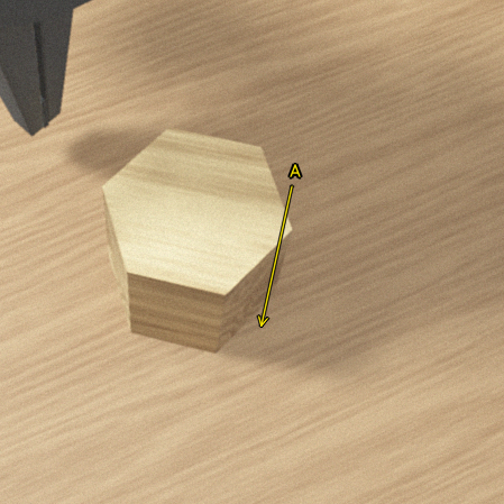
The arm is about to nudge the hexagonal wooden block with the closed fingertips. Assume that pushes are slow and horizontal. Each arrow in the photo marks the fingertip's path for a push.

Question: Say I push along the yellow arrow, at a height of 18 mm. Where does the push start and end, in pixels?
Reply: From [291, 186] to [261, 325]

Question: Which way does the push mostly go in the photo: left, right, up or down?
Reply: down

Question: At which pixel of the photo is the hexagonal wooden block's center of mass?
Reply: [192, 244]

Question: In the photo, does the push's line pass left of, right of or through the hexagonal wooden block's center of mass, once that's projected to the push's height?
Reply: Right of it

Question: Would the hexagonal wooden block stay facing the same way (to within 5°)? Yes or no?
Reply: No
